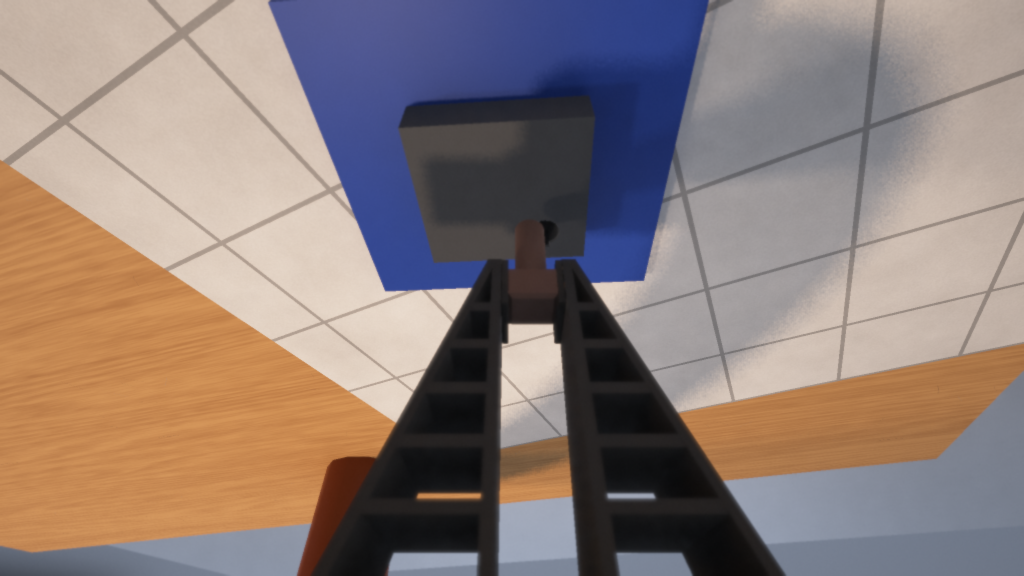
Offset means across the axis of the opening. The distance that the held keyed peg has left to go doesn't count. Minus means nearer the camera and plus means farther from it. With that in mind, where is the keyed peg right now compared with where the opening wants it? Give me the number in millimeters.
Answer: -8.4 mm
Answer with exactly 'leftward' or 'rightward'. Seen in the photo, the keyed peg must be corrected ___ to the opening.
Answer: rightward
